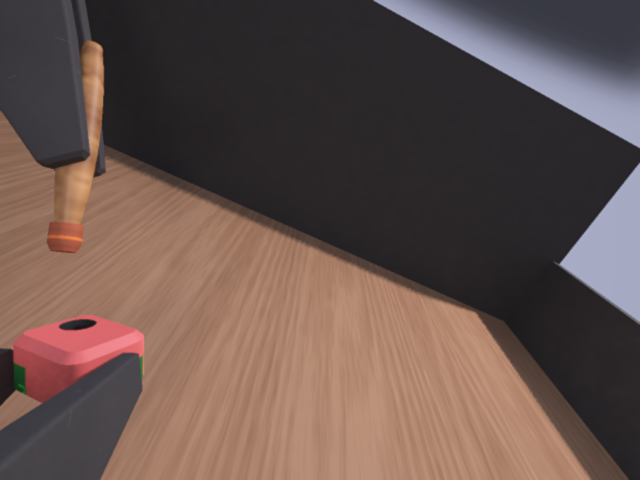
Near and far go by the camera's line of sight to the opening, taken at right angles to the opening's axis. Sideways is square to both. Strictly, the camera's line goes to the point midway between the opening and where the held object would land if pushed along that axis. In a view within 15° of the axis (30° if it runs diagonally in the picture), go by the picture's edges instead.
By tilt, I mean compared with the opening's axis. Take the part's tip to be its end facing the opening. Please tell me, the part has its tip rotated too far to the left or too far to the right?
Too far to the left.
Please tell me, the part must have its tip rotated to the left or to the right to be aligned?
To the right.
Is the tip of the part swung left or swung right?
It's swung left.
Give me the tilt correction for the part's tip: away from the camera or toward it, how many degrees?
Away from the camera, 15°
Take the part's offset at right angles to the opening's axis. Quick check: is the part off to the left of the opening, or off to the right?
It's off to the left.
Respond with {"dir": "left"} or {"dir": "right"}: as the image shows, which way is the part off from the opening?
{"dir": "left"}
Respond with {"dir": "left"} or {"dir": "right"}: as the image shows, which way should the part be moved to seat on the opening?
{"dir": "right"}
